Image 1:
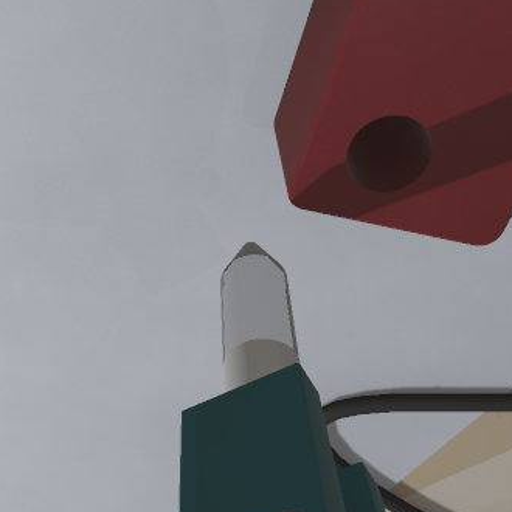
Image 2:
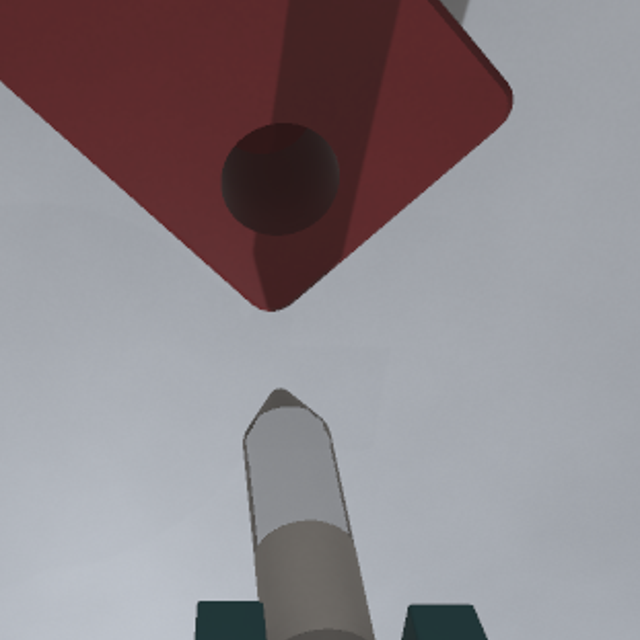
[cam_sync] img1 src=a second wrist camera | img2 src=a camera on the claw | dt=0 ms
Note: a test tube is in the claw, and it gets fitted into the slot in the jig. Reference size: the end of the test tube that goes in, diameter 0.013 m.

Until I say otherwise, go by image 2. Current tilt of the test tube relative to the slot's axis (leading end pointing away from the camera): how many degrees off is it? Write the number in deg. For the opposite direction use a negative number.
-1

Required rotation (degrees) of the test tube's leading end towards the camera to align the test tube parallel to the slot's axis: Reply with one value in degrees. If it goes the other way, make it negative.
-1

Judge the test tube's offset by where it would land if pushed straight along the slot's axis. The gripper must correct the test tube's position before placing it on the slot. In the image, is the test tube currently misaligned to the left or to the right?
To the left

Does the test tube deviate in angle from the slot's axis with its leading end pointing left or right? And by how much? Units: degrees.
0 degrees

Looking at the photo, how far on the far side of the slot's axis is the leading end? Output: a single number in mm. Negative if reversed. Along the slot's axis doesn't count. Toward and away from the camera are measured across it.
32.0

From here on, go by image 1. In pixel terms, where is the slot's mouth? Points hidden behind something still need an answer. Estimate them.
(389, 154)

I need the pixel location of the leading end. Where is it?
(250, 248)

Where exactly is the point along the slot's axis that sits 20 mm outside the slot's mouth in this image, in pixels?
(412, 205)

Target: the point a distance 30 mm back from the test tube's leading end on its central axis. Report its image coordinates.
(259, 344)

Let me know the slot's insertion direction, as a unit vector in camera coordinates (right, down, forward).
[0.02, -0.58, 0.81]

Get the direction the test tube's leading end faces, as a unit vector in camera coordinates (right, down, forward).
[0.03, -0.59, 0.80]

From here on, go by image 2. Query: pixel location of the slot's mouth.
(280, 181)

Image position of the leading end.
(279, 396)

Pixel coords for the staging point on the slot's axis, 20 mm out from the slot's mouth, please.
(293, 242)

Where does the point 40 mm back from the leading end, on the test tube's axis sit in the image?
(308, 579)

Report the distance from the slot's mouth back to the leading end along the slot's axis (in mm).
7.1 mm

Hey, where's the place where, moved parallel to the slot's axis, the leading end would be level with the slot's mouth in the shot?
(276, 371)

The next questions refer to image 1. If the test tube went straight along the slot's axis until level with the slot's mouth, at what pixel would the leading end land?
(248, 229)
